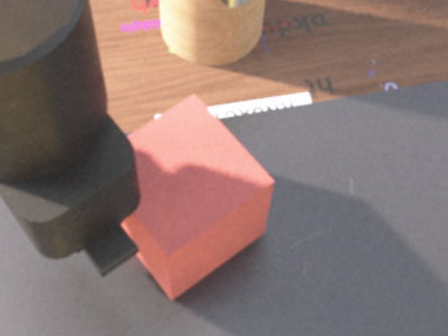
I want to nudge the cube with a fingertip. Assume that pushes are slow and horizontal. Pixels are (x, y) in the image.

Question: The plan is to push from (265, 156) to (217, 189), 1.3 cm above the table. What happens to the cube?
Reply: It slides along with almost no turn.
